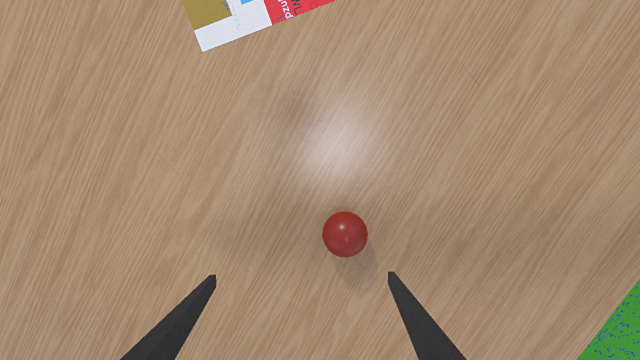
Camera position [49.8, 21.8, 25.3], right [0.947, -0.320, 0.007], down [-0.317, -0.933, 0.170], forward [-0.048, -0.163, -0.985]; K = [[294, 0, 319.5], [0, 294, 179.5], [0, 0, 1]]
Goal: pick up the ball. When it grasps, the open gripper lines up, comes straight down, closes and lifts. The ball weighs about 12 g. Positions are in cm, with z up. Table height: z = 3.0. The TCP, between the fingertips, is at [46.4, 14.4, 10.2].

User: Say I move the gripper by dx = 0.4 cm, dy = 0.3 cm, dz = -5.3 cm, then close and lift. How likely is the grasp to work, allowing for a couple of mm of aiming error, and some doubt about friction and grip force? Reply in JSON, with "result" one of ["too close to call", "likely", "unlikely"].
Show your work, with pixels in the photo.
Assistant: Open fingertips: [243, 238] and [374, 235]
Their height above the table: 2.0 cm
Way in: clear.
The fingers overlap it by 1.4 cm from their tips.
Width at the pads: 3.2 cm
Once gripped, the pads press on it about 10° from head-on.
Weight: about 12 g
Center of mass: [344, 234], 0.1 cm horizontally from the middle of where it's gripped
The pads can hold that.
Answer: {"result": "likely"}

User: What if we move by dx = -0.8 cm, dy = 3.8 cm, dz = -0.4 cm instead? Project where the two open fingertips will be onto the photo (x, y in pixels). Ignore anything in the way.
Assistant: [178, 219] and [352, 216]

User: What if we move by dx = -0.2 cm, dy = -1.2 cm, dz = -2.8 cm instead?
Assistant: [235, 275] and [380, 272]

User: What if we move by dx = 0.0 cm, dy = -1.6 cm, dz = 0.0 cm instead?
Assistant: [226, 304] and [395, 301]

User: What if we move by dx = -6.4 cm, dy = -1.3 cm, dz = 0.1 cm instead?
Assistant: [119, 335] and [286, 332]

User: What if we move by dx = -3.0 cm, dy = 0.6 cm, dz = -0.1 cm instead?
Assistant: [161, 286] and [332, 283]

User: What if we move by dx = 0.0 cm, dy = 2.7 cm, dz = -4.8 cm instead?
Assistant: [224, 211] and [360, 209]

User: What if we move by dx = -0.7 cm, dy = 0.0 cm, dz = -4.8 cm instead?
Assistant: [229, 249] and [362, 246]
